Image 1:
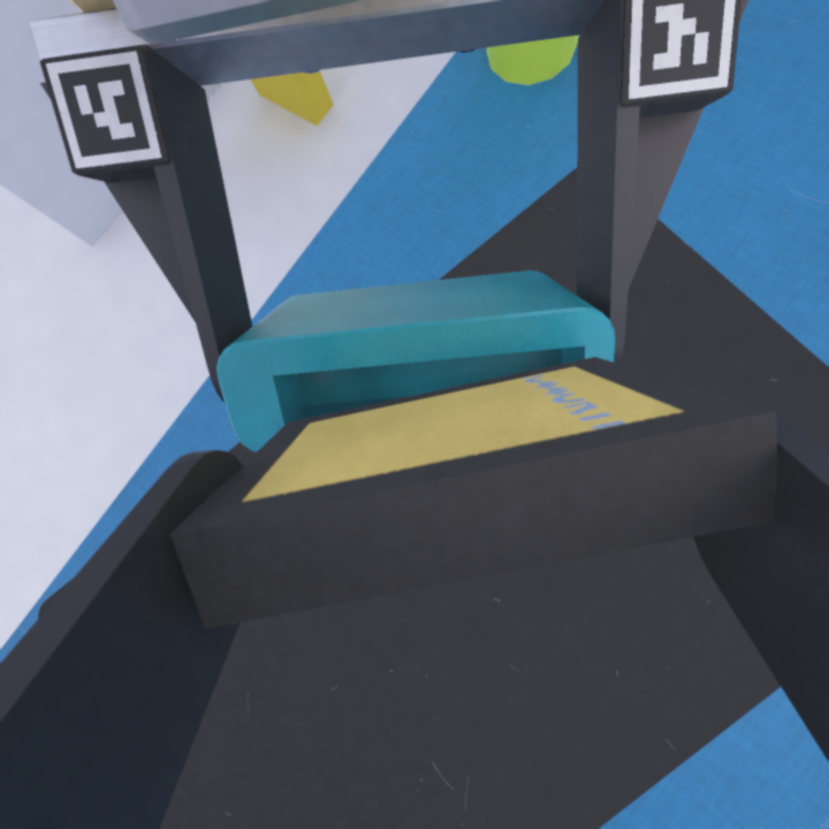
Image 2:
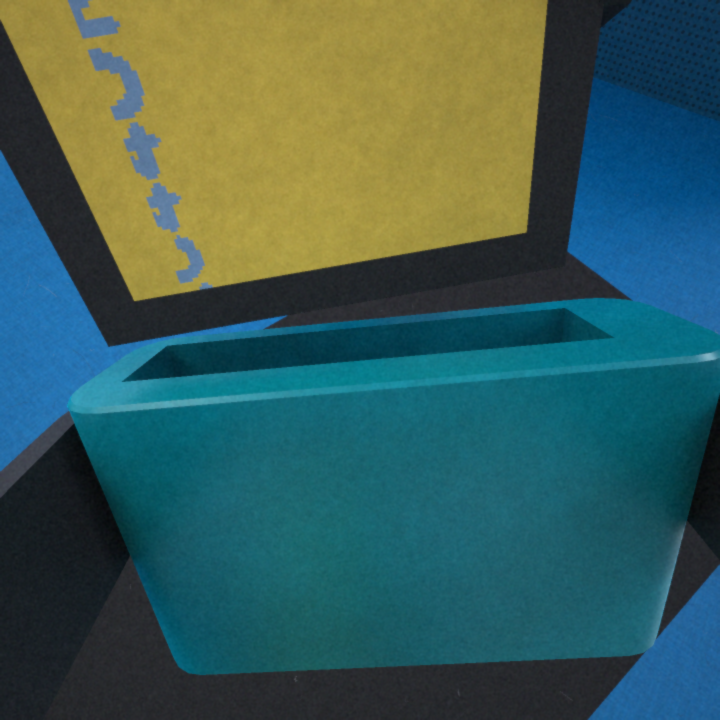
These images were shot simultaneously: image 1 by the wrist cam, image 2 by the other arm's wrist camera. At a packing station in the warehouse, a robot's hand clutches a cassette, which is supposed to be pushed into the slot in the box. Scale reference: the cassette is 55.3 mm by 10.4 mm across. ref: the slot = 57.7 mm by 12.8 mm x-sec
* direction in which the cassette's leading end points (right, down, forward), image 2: [0.14, 0.82, 0.56]
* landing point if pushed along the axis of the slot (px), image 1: (442, 403)
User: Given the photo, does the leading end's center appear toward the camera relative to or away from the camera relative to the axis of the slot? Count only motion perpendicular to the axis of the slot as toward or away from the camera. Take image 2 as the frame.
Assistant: away
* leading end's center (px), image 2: (335, 289)
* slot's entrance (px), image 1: (428, 393)
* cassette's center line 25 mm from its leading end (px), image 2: (293, 49)
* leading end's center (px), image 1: (444, 418)
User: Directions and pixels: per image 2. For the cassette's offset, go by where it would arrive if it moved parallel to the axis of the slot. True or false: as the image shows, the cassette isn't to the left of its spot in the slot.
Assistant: False
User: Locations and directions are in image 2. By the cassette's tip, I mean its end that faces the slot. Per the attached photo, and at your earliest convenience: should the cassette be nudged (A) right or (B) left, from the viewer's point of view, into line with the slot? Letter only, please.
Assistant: A
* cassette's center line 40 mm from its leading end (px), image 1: (468, 512)
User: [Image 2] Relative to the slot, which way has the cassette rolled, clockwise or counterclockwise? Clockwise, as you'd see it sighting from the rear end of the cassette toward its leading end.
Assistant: counterclockwise
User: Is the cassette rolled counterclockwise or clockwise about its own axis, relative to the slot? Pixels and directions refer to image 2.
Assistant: counterclockwise
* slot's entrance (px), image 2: (359, 342)
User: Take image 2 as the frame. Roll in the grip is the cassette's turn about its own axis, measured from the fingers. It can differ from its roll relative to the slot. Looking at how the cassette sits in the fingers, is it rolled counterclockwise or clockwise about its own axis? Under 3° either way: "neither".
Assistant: counterclockwise
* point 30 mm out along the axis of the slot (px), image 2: (329, 67)
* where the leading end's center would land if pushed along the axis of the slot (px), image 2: (342, 338)
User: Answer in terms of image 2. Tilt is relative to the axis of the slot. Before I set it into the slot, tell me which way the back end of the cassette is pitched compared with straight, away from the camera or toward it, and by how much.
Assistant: Toward the camera by 11°
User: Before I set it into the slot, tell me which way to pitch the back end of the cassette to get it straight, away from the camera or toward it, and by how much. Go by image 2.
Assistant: Away from the camera by 11°
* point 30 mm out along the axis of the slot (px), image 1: (432, 477)
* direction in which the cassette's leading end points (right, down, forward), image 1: [0.01, -0.24, 0.97]
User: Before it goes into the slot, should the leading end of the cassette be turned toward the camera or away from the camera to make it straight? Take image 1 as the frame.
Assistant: toward
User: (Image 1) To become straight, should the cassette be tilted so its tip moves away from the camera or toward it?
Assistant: It should be tilted so its tip moves toward the camera.
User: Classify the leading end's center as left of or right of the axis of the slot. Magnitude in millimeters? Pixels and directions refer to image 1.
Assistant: right, 2.4 mm
